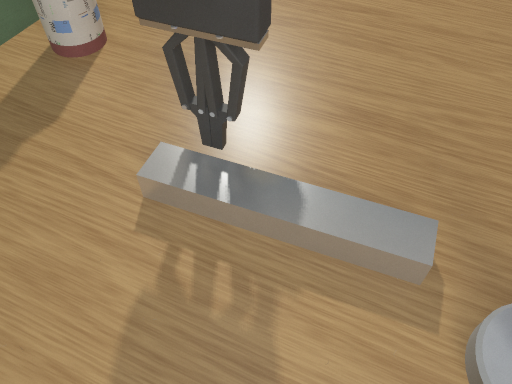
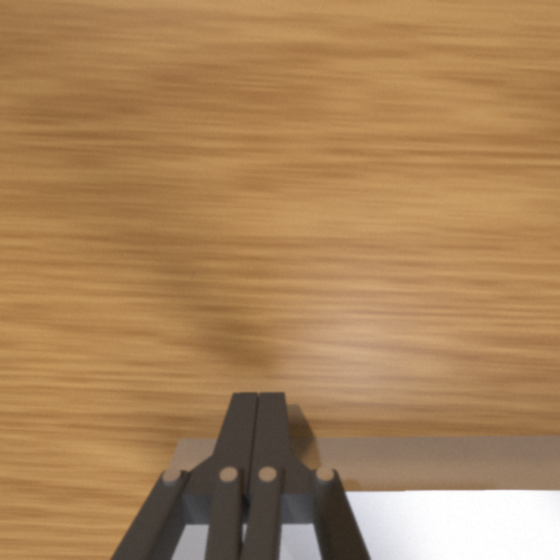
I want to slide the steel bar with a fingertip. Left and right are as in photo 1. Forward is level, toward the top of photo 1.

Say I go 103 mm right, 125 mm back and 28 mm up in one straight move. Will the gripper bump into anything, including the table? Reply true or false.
true
